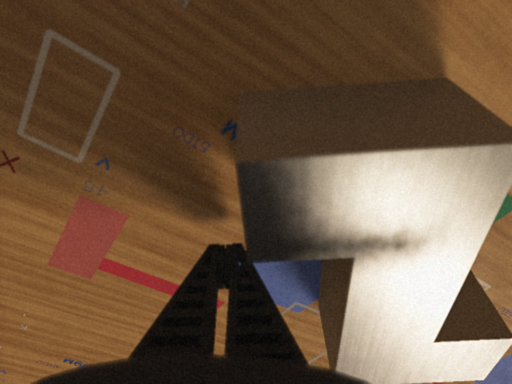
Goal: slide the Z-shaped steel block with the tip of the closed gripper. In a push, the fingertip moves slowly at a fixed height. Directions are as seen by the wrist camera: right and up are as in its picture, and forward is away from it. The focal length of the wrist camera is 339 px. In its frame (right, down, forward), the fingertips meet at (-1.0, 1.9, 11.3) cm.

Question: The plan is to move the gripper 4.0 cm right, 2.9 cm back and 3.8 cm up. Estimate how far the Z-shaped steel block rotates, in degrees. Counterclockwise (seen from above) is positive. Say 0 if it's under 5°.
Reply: -32

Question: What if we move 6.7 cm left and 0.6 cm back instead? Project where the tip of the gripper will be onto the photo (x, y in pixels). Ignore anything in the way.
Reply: (12, 251)
